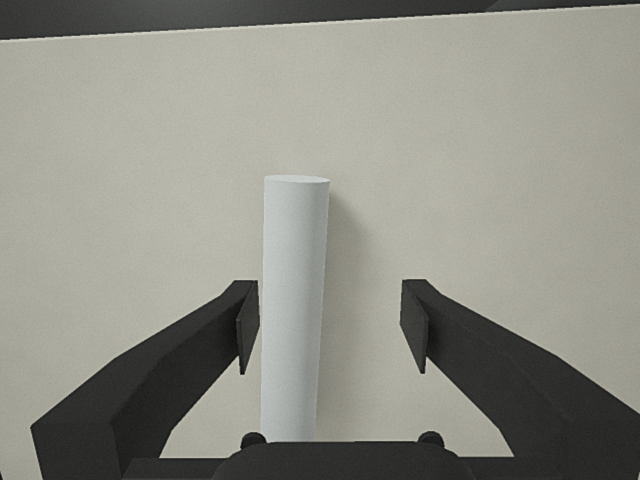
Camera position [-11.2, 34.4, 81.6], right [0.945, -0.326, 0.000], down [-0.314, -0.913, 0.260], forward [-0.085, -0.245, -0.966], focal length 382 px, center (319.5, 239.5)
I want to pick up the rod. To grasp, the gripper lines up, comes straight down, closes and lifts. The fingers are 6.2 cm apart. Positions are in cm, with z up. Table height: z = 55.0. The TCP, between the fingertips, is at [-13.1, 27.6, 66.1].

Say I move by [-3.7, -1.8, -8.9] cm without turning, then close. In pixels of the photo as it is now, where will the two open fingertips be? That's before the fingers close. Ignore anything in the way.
[238, 287] and [328, 286]

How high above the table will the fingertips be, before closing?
2.2 cm

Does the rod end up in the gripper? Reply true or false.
true

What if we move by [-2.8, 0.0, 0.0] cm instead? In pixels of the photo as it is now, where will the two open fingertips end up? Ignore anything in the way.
[199, 322] and [339, 321]

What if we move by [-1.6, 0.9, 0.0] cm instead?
[216, 296] and [358, 295]

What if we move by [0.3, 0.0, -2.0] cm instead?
[270, 284] and [397, 283]

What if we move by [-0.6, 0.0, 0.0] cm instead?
[245, 307] and [386, 306]

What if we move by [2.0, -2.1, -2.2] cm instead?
[317, 309] and [441, 309]

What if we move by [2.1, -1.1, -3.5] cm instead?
[314, 281] and [431, 280]

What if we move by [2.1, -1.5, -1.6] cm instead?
[316, 301] and [443, 301]
